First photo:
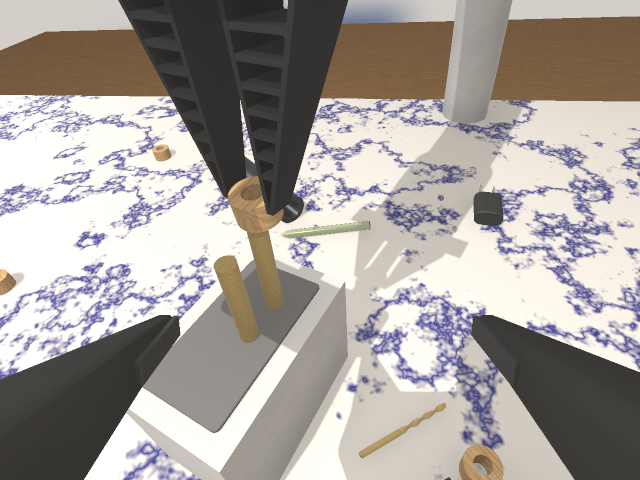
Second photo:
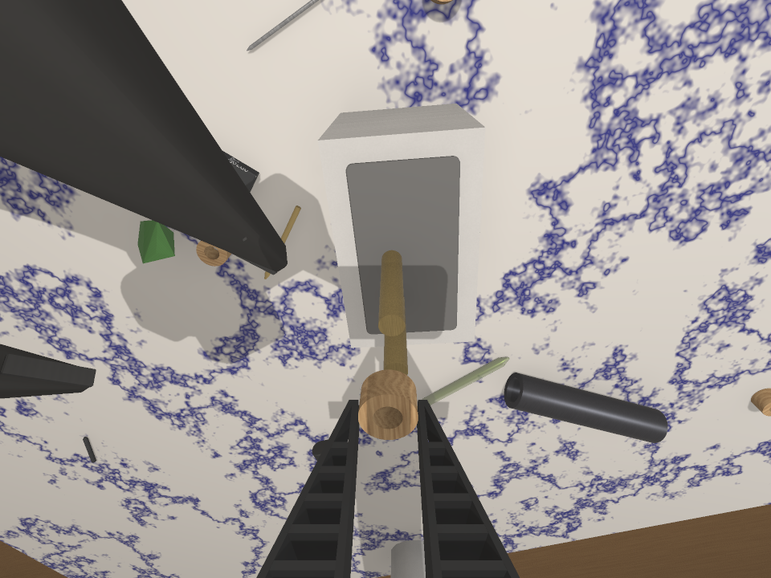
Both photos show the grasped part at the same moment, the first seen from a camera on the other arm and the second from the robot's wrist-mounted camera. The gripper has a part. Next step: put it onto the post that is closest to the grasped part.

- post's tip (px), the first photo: (257, 230)
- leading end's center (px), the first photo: (260, 215)
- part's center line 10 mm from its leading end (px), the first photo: (254, 198)
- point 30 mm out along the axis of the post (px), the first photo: (244, 174)
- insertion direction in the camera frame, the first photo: [0.07, 0.73, 0.68]
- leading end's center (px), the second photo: (388, 391)
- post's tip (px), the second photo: (395, 372)
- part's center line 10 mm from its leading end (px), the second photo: (388, 410)
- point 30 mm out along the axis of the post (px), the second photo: (396, 437)
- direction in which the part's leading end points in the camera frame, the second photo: [0.02, -0.43, 0.90]
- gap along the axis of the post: 9.0 mm
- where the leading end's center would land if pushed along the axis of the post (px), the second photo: (388, 374)
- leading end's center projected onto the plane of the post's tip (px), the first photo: (263, 231)

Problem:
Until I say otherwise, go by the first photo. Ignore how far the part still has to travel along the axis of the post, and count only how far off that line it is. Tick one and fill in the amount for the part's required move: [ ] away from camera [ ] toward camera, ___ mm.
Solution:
Away from camera, 1.3 mm

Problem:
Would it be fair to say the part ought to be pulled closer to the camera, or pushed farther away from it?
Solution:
pushed

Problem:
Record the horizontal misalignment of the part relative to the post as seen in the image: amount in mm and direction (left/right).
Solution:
2.6 mm right

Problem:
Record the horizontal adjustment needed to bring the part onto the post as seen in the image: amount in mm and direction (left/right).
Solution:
2.6 mm left

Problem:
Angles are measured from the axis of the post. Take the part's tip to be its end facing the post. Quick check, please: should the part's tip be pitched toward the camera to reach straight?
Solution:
Yes

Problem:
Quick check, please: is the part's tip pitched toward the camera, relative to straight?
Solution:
No

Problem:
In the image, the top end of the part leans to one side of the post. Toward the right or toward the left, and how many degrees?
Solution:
Toward the left, 4°

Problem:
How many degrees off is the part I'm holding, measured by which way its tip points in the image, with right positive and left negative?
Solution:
4°
